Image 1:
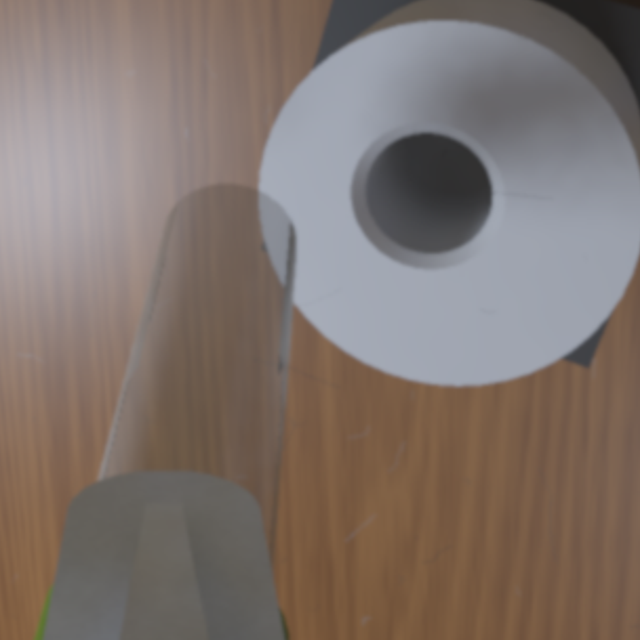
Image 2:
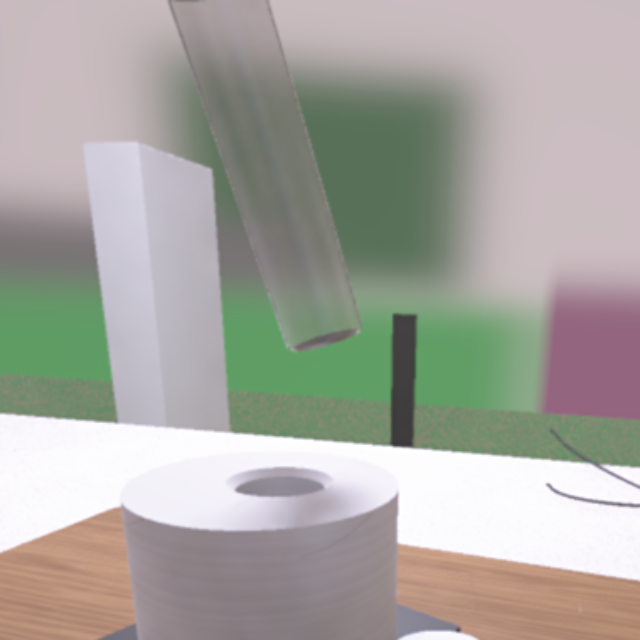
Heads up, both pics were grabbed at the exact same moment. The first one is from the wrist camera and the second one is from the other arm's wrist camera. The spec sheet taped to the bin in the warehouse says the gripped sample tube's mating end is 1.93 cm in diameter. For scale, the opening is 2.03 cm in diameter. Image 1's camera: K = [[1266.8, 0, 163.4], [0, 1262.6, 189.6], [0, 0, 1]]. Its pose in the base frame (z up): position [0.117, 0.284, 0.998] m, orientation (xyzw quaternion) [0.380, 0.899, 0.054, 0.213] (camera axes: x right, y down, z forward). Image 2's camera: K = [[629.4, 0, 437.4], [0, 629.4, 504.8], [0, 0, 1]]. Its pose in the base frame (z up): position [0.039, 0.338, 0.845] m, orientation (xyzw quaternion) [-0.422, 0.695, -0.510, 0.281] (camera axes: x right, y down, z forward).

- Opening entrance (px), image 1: (426, 197)
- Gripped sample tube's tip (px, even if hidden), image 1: (229, 239)
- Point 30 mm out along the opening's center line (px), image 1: (392, 254)
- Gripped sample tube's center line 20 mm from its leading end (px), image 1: (217, 317)
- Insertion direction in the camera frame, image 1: [0.34, -0.26, 0.90]
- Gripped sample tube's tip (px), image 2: (326, 339)
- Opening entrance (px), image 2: (280, 480)
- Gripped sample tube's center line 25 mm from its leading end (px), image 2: (292, 232)
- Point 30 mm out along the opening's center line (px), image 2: (274, 346)
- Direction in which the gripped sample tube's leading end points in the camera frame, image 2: [0.23, 0.87, 0.43]
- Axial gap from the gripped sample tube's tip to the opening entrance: 30.1 mm
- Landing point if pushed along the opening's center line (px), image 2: (328, 457)
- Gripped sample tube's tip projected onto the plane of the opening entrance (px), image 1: (283, 185)

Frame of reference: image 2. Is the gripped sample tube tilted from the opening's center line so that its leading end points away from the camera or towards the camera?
Away

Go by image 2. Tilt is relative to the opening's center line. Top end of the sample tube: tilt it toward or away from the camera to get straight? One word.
away

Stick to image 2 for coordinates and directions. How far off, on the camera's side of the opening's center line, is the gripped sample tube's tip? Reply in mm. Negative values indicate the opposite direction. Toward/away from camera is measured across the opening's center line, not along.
-20.1

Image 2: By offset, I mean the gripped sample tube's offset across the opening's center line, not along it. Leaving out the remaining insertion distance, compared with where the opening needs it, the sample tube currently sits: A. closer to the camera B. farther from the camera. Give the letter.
B

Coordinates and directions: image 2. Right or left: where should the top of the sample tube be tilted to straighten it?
right

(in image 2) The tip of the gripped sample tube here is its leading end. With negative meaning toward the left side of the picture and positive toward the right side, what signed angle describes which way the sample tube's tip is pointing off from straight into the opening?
+17°

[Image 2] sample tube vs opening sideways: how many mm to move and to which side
11.7 mm, left

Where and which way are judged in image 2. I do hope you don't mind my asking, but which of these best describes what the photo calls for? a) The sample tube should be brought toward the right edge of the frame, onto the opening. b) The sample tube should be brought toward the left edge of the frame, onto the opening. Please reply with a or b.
b

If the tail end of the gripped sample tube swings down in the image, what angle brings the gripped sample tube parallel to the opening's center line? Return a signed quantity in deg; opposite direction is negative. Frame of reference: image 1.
-12

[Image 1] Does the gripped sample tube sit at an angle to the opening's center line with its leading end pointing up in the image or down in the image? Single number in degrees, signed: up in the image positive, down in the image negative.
12
